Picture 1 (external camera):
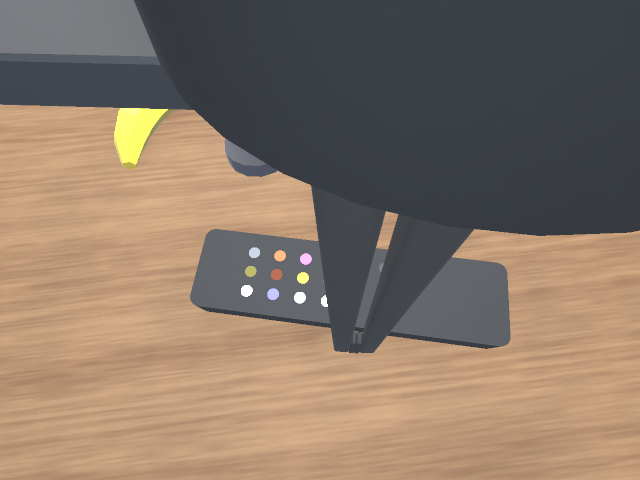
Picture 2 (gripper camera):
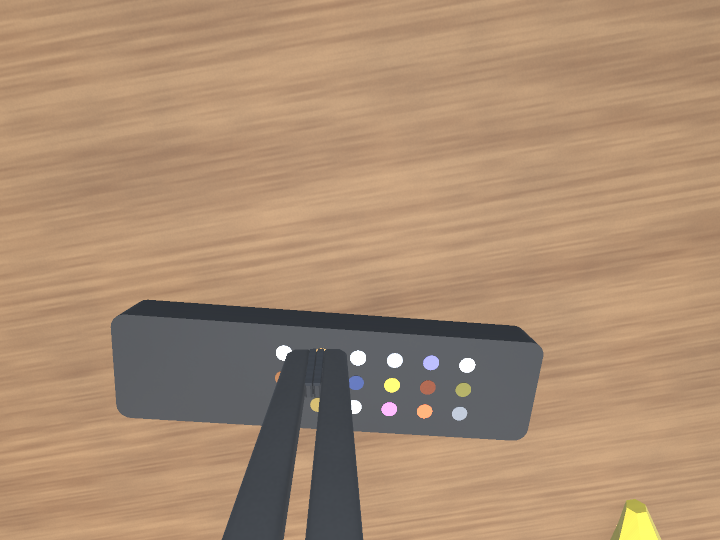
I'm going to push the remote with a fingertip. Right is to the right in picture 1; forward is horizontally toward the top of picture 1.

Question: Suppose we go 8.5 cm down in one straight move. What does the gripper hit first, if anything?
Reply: The table
